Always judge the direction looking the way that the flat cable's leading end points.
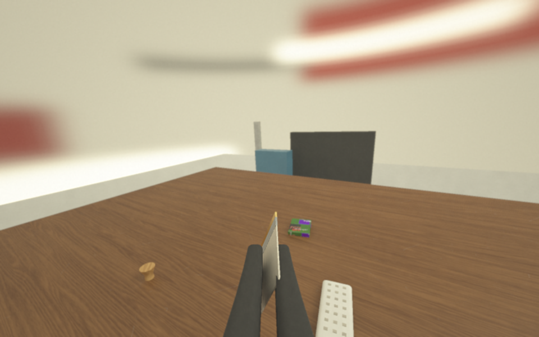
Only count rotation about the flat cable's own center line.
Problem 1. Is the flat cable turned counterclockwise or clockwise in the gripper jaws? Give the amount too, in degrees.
18.8 deg clockwise

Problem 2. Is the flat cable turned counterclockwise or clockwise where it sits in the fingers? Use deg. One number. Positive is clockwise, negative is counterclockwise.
+18.8
